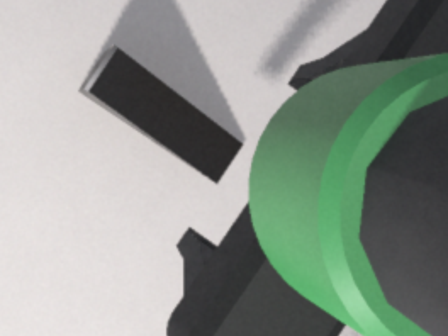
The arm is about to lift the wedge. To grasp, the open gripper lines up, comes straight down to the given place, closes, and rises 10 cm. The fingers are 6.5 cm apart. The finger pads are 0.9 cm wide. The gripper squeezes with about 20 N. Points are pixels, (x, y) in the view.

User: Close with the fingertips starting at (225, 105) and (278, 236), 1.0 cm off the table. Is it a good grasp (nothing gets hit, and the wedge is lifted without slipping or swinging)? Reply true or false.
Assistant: false
